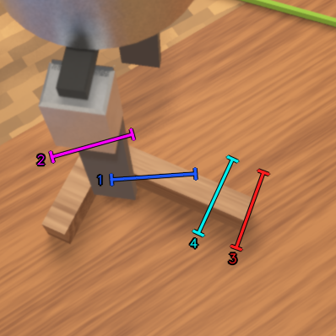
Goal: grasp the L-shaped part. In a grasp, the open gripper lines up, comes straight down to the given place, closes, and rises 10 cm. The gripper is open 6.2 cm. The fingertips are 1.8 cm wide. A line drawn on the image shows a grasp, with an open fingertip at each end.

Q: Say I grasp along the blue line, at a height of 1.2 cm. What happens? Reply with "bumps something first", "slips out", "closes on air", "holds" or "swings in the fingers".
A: bumps something first
